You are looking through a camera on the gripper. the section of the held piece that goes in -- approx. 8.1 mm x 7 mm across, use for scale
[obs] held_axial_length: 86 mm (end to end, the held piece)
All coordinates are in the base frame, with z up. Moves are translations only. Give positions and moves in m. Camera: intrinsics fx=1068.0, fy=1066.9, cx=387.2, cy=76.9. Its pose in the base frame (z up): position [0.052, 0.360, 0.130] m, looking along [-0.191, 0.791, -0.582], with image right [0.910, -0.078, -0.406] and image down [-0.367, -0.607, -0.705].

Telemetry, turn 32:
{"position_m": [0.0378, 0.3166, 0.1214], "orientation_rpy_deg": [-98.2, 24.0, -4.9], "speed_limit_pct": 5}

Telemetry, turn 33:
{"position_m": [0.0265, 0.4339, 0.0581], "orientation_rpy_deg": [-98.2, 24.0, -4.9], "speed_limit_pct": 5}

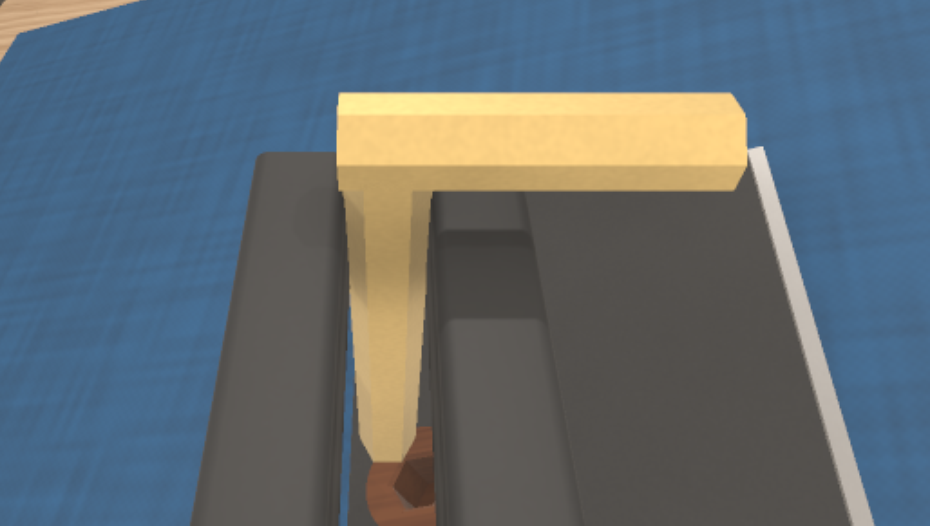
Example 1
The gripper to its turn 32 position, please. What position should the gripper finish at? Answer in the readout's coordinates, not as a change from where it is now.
[0.0378, 0.3166, 0.1214]
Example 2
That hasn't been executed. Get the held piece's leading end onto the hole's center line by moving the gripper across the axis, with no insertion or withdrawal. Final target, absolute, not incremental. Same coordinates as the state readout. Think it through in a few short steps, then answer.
Now at [0.0265, 0.4339, 0.0581]
Move by [-0.0001, -0.0020, -0.0002]
x: 0.0265 - 0.0001 = 0.0264
y: 0.4339 - 0.0020 = 0.4319
z: 0.0581 - 0.0002 = 0.0579
Final answer: [0.0264, 0.4319, 0.0579]
